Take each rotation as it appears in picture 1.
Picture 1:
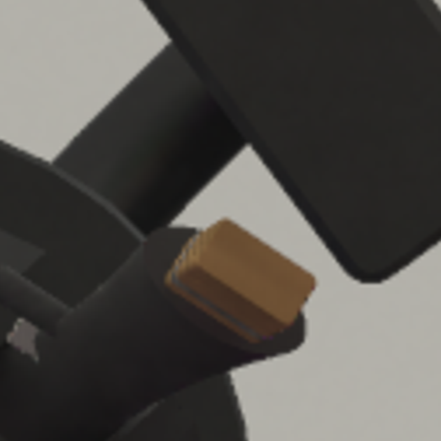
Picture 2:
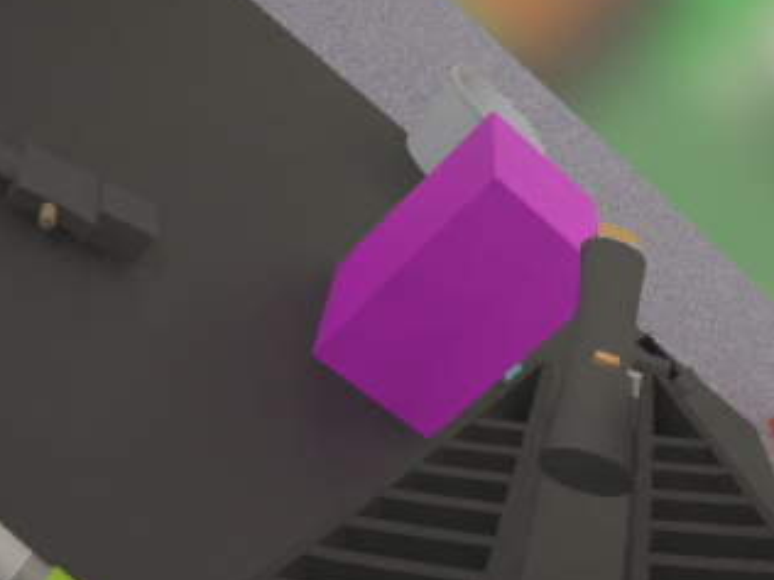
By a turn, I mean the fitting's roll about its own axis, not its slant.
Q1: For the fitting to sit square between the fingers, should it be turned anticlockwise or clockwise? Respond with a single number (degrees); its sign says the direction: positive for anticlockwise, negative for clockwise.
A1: -16
